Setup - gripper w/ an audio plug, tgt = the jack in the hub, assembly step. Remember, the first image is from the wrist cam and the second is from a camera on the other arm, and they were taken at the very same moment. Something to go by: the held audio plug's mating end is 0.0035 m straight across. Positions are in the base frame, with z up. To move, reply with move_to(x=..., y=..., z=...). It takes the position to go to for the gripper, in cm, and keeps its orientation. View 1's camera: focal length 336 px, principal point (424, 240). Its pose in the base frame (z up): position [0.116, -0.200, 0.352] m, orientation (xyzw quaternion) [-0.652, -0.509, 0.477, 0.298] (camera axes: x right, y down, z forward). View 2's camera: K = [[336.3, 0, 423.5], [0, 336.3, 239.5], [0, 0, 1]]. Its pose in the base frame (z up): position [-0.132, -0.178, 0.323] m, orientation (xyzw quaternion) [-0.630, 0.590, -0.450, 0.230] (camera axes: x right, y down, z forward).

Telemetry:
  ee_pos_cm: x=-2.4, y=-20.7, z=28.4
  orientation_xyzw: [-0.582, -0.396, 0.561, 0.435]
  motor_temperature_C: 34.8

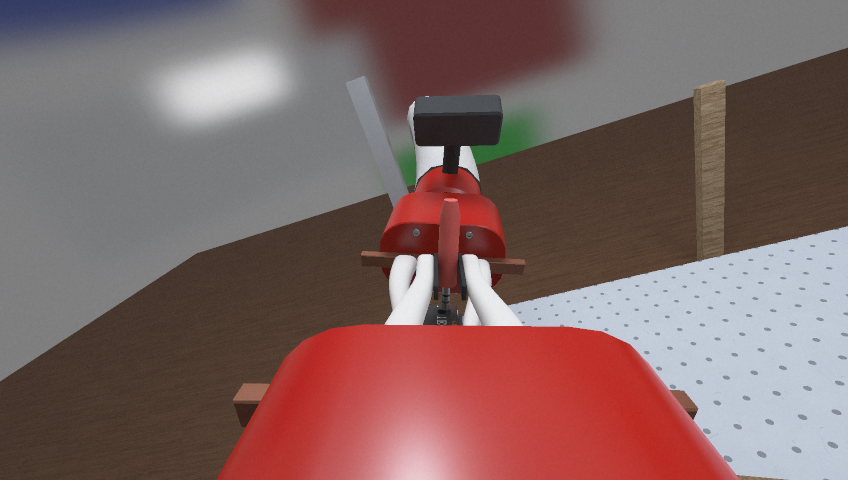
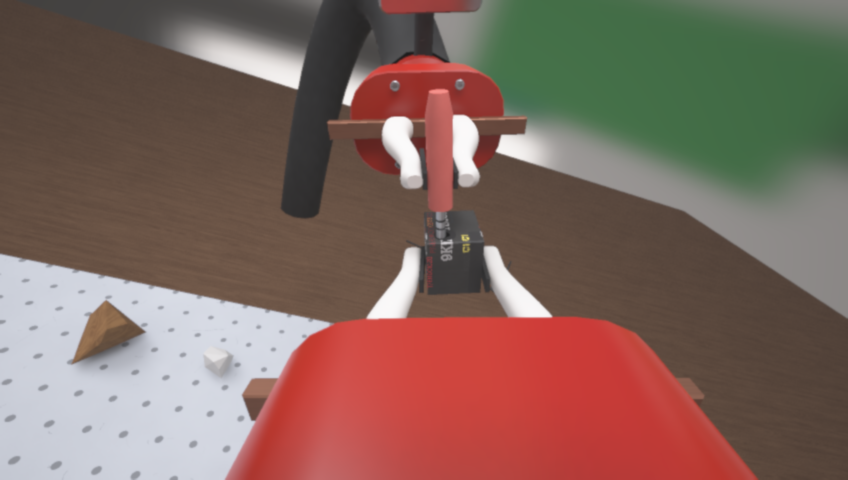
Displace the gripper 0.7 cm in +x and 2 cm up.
move_to(x=-1.7, y=-20.7, z=30.4)

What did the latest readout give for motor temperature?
34.8 C

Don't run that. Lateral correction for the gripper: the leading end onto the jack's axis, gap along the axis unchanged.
move_to(x=-2.2, y=-20.9, z=28.5)
